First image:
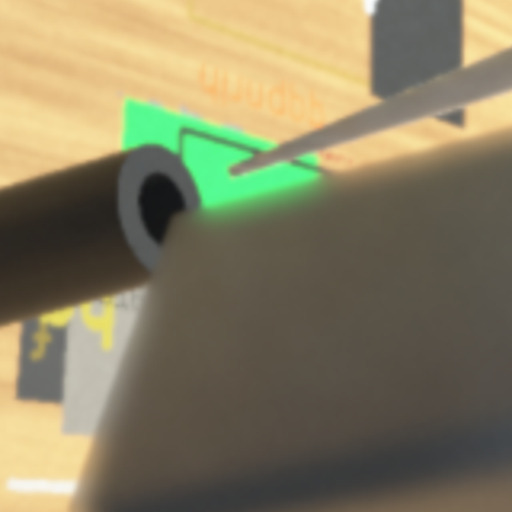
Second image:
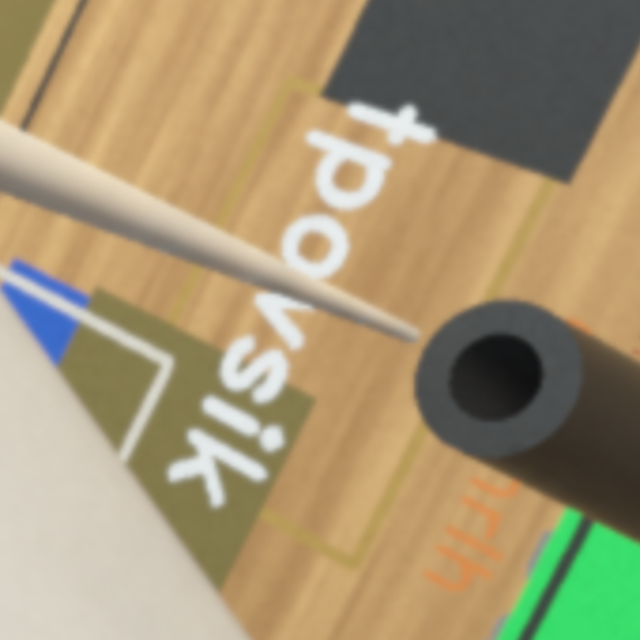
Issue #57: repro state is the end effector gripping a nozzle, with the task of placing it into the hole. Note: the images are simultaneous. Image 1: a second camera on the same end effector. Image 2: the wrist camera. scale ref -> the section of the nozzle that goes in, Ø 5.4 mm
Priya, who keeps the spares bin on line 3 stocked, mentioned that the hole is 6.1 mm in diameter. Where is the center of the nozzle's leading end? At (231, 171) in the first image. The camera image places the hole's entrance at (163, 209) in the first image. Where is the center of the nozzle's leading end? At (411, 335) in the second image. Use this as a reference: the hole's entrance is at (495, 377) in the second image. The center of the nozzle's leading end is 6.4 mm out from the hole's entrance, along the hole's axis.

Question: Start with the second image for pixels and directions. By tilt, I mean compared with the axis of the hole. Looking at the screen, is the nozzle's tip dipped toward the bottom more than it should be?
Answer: No

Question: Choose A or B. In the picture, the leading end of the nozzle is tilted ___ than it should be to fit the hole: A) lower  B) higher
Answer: B

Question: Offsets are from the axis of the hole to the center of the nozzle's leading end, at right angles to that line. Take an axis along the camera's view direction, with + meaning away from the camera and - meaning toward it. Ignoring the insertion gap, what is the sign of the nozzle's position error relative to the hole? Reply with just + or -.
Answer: +

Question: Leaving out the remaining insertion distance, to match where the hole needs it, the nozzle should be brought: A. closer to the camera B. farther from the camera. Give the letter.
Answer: A

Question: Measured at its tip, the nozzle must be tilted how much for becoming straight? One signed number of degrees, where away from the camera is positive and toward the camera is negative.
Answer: +1.7°

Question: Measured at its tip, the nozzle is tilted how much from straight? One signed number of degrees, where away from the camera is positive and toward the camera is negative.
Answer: -1.7°
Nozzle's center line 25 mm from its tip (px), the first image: (507, 71)
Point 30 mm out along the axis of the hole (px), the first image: (505, 110)
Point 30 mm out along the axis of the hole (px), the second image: (175, 205)
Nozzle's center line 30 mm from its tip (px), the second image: (58, 182)
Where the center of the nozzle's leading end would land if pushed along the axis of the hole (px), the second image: (475, 369)
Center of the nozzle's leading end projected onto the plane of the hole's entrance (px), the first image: (162, 192)

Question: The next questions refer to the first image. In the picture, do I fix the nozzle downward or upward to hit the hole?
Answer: Fix it downward in the picture.

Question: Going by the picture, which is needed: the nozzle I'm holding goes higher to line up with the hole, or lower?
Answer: lower
